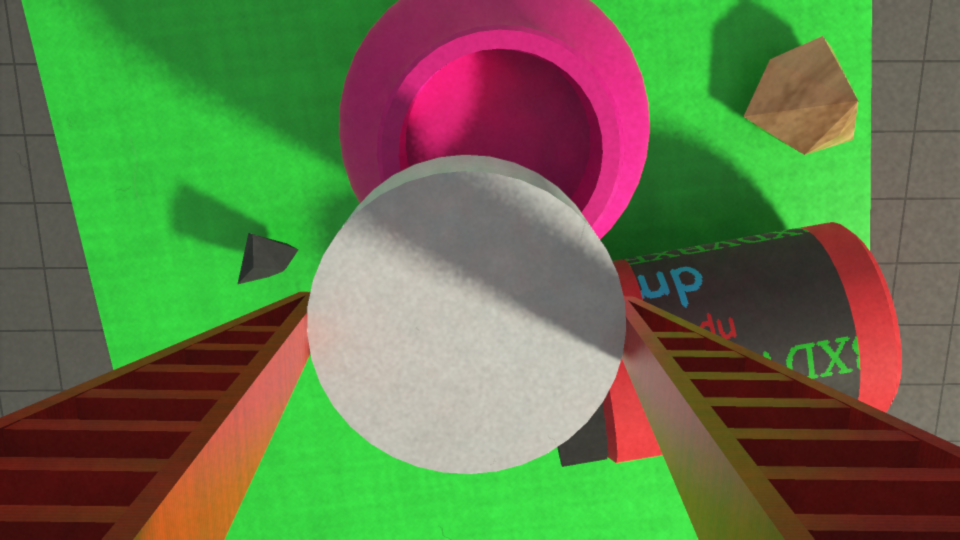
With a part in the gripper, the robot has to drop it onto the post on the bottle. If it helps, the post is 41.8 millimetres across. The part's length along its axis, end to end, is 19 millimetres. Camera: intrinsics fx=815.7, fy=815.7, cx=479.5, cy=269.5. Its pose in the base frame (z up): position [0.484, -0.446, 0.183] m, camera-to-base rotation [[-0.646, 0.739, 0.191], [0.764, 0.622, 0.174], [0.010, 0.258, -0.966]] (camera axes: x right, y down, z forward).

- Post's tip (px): (500, 154)
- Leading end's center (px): (467, 293)
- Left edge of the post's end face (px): (381, 154)
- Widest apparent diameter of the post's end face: 240 px
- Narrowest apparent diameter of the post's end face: 237 px
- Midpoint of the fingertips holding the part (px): (467, 310)
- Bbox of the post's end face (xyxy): [381, 29, 619, 269]
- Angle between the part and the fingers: 0 deg
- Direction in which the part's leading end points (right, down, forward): [-0.01, -0.26, 0.97]
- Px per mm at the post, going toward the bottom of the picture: 6.0
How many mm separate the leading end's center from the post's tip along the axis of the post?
Hard to tell from nearly end-on: probably 0 to 12 mm. A look from the side would settle it.
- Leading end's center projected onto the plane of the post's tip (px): (467, 283)
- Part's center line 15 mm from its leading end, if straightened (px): (467, 322)
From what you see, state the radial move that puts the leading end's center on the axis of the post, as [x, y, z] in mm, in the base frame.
[-20.9, -10.2, 0.0]
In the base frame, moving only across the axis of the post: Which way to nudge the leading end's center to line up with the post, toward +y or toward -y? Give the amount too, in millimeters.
-y, 10.2 mm
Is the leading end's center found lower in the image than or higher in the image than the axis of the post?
Lower
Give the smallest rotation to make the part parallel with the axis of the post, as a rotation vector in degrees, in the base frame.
[0, 0, 0]
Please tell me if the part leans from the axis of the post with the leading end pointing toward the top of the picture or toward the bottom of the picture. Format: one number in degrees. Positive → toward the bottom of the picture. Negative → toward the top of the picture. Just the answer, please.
0
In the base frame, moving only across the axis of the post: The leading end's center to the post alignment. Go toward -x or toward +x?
-x
